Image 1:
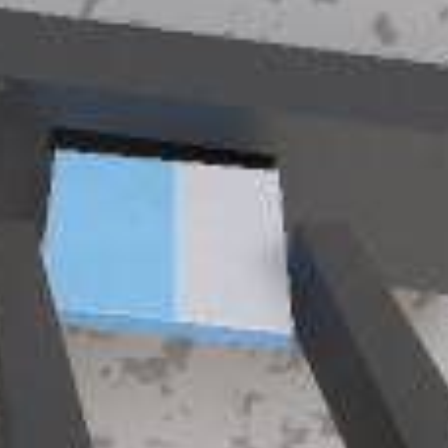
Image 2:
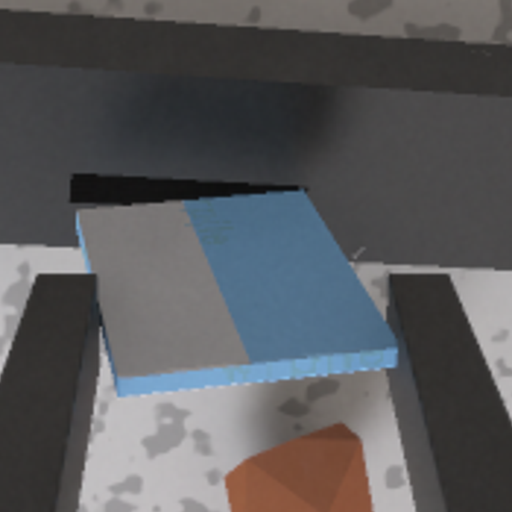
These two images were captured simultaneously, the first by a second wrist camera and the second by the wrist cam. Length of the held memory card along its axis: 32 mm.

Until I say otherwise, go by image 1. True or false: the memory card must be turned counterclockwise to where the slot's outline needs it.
False

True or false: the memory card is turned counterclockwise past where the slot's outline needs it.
True

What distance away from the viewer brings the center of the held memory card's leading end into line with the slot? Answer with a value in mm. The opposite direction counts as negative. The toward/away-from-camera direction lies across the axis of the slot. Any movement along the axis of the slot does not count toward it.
0.0

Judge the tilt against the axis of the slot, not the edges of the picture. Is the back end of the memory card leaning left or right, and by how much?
Left, 6°

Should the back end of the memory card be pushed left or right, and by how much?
Right, 6°

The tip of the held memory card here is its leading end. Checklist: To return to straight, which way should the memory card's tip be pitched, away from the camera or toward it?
The tip should be pitched 2° toward the camera.

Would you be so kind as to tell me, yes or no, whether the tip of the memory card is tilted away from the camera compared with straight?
Yes
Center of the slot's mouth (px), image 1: [160, 154]
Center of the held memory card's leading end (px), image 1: [164, 168]
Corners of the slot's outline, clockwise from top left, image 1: [51, 126], [277, 155], [269, 181], [45, 152]
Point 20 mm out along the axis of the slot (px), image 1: [182, 247]
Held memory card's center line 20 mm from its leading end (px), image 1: [163, 262]
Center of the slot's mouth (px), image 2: [189, 194]
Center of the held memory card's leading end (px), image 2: [191, 208]
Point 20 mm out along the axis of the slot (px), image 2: [203, 285]
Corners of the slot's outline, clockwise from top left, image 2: [71, 172], [308, 186], [304, 215], [69, 202]
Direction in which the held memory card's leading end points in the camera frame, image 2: [-0.20, -0.32, 0.93]
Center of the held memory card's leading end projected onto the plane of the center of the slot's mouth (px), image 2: [189, 194]
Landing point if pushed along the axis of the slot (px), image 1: [161, 153]

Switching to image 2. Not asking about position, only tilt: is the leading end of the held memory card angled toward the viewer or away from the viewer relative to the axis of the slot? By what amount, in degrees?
1 deg toward
